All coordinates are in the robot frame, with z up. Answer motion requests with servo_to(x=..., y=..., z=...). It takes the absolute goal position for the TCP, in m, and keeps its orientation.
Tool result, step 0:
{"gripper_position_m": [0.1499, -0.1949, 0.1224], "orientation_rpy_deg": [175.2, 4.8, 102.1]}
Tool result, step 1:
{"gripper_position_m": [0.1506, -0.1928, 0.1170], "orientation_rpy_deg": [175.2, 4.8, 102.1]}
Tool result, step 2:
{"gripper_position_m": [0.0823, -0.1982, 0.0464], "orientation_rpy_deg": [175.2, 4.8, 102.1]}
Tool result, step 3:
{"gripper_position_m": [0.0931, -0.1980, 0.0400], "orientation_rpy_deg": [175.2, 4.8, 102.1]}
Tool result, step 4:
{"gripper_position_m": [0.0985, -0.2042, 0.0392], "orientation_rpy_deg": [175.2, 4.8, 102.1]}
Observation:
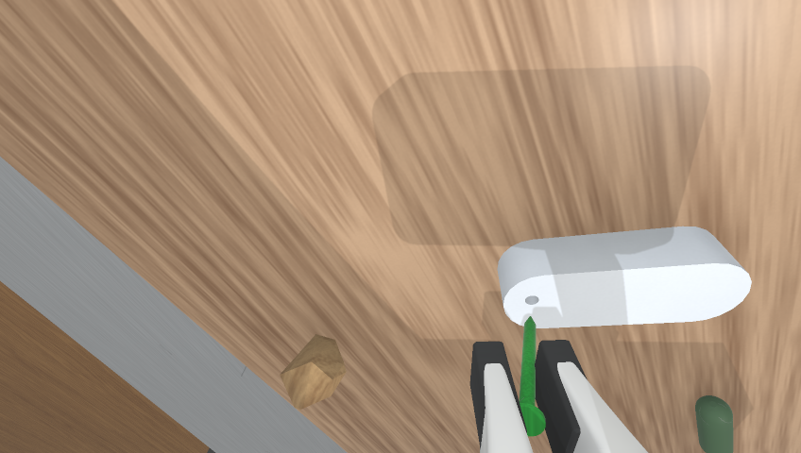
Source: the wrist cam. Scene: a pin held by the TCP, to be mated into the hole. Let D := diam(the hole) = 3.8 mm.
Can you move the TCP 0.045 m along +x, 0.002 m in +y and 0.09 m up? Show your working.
Now at [0.0985, -0.2042, 0.0392]
Move by [0.0450, 0.0020, 0.0900]
x: 0.0985 + 0.0450 = 0.1435
y: -0.2042 + 0.0020 = -0.2022
z: 0.0392 + 0.0900 = 0.1292
Answer: servo_to(x=0.1435, y=-0.2022, z=0.1292)
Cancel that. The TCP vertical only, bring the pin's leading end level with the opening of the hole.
servo_to(x=0.0985, y=-0.2042, z=0.0375)
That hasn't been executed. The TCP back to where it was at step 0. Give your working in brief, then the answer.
Now at [0.0985, -0.2042, 0.0392]
Move by [0.0514, 0.0093, 0.0832]
x: 0.0985 + 0.0514 = 0.1499
y: -0.2042 + 0.0093 = -0.1949
z: 0.0392 + 0.0832 = 0.1224
Answer: servo_to(x=0.1499, y=-0.1949, z=0.1224)
